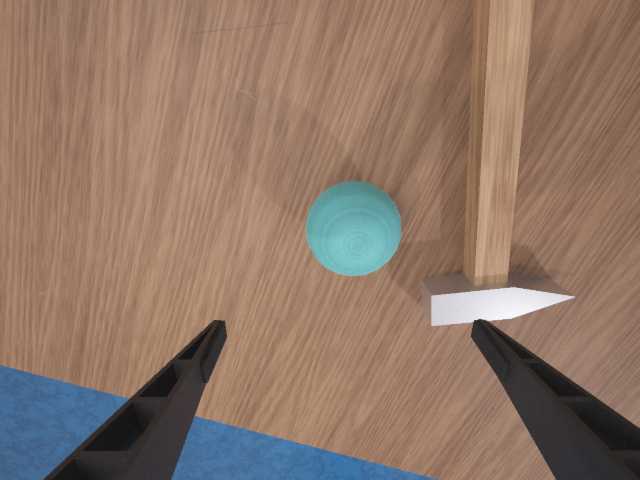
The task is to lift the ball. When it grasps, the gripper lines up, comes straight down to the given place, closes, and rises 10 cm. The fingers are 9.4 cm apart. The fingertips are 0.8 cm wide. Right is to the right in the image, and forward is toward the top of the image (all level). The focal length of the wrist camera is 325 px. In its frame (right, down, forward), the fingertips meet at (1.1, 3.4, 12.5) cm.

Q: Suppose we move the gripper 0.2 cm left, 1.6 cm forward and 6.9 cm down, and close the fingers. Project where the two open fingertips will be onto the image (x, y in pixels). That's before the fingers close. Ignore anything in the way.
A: (252, 229) and (419, 228)

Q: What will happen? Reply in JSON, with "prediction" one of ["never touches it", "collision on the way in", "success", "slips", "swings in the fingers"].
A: {"prediction": "success"}
